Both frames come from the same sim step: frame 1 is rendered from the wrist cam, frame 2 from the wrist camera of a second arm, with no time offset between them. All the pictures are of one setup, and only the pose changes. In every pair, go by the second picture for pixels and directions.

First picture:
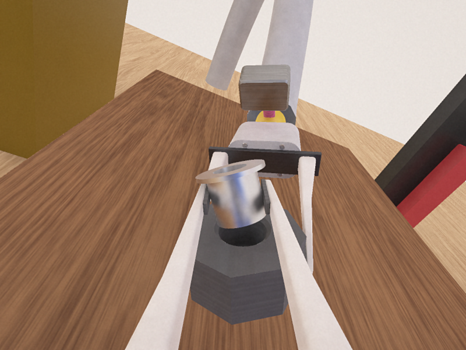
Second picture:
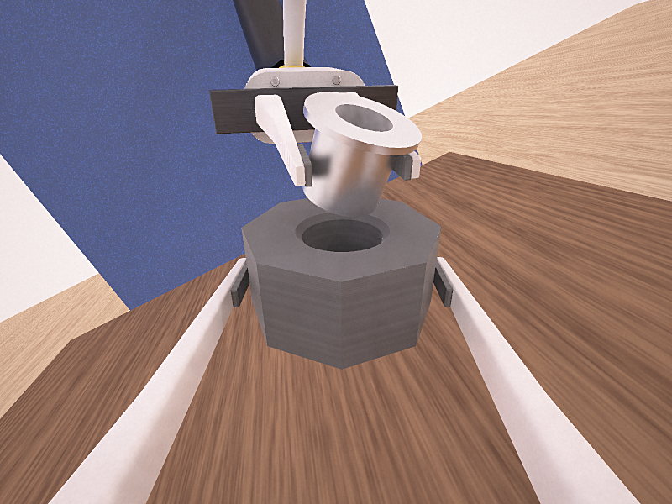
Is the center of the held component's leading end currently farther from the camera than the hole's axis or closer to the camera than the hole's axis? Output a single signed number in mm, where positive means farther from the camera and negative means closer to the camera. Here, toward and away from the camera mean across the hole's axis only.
+5
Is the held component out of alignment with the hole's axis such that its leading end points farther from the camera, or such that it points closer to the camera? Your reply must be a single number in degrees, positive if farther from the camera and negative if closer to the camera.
+12

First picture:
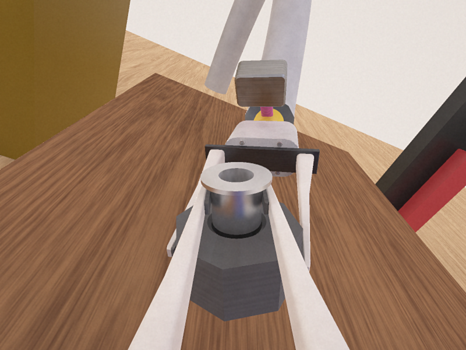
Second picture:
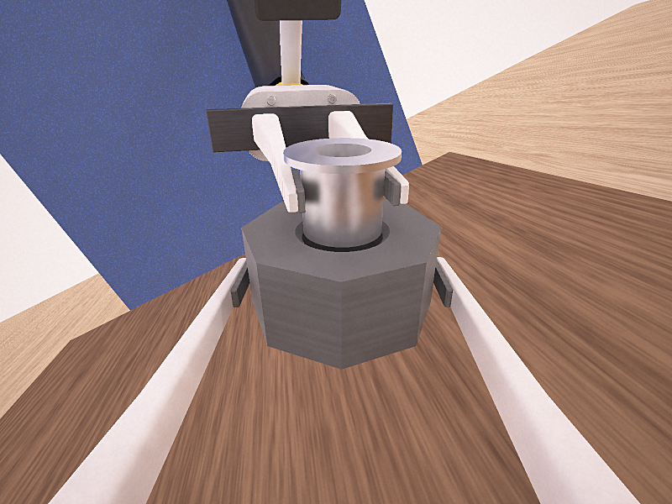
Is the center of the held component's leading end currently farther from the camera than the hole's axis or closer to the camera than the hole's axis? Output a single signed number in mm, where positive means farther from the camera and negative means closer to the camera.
0
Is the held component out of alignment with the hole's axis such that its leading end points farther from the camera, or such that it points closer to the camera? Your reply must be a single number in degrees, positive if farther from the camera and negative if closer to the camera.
0
